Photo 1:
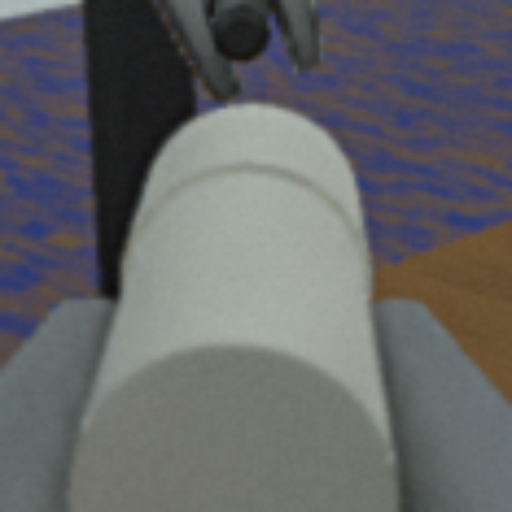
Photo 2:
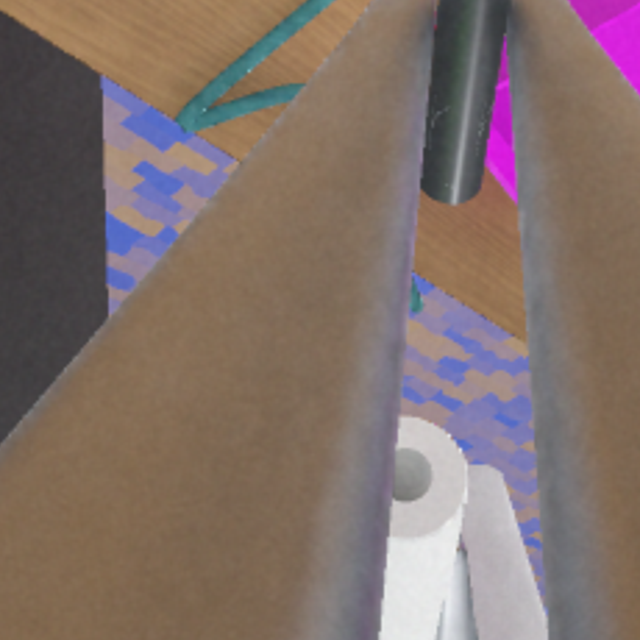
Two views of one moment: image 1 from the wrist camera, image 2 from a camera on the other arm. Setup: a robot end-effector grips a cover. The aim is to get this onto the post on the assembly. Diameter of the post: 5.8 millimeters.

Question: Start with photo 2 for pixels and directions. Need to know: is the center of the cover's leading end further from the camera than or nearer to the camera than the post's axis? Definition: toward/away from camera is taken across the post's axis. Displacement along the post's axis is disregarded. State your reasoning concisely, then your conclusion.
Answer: Leading end at (405, 474), post at (448, 188)
Gap along the axis ≈ 48.9 mm
Pushed straight on, it lands at (447, 159)
Its miss has a component of 28.2 px further from the camera
Scale that way ≈ 8.26 px/mm
Offset = 28.2 / 8.26 = 3.4 mm
Final answer: further

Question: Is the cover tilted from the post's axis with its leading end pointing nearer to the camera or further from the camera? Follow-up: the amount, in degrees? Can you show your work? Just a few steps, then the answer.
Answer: Leading end at (405, 474)
30 mm back along its center line: (384, 621)
If it were straight, that would be at (386, 615)
The difference has a component of 6.6 px nearer to the camera
At about 8.86 px/mm, that's 6.6 / 8.86 = 0.7 mm
Its back end leans asin(0.7 / 30) = 1° that way, so its leading end points further from the camera
Final answer: further, 1°

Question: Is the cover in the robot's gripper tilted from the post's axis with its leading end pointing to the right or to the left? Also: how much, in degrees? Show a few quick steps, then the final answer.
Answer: Leading end at (405, 474)
30 mm back along its center line: (384, 621)
If it were straight, that would be at (386, 615)
The difference has a component of 1.6 px to the left
At about 7.9 px/mm, that's 1.6 / 7.9 = 0.2 mm
Its back end leans asin(0.2 / 30) = 0° that way
Final answer: 0°
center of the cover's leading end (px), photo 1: (251, 207)
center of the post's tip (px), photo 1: (240, 36)
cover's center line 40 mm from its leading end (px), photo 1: (236, 433)
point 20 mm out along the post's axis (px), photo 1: (239, 76)
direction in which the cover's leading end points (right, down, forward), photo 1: [0.06, -0.18, 0.98]
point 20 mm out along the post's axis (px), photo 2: (428, 334)
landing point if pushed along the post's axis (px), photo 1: (251, 69)
